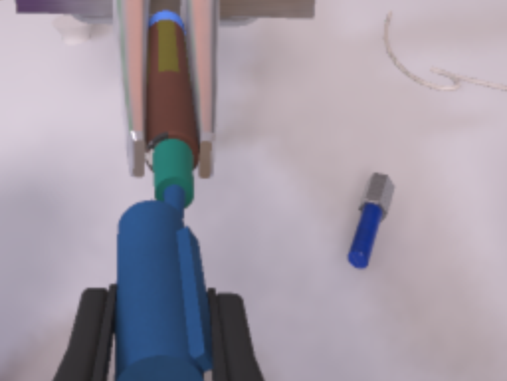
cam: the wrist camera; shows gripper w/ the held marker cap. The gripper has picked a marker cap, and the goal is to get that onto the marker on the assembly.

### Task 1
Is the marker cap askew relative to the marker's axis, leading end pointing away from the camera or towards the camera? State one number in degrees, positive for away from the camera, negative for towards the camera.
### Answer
0.0

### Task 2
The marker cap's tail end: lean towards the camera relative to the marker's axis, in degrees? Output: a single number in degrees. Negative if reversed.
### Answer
0.0

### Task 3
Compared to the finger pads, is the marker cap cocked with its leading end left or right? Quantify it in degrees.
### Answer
3.9 degrees left

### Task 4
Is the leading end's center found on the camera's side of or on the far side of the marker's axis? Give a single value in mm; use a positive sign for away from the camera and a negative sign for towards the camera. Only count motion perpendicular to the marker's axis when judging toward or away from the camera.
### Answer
+0.6

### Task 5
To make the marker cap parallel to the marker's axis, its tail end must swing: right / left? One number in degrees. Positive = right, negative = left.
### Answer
-2.0

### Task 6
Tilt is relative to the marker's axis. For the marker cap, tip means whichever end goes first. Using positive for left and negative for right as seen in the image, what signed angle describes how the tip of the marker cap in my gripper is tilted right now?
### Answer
2.0°

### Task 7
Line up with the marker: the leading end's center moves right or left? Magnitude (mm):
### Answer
5.1 mm right

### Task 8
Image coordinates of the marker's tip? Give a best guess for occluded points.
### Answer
(176, 223)

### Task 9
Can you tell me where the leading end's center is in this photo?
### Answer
(151, 228)

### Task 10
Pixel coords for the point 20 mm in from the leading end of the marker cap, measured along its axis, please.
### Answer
(155, 303)

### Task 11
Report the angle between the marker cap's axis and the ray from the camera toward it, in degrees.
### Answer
37.2

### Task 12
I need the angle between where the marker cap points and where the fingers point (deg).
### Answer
15.3

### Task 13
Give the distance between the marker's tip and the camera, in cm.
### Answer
14.7 cm

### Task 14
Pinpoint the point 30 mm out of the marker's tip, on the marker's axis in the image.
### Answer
(182, 345)

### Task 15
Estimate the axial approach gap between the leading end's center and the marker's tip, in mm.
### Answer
0.4

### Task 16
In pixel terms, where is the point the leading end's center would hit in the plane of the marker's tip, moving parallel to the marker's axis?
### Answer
(151, 227)

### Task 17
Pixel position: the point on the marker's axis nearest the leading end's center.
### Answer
(176, 225)

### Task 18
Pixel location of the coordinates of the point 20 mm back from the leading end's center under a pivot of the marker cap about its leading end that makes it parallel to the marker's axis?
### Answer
(151, 303)
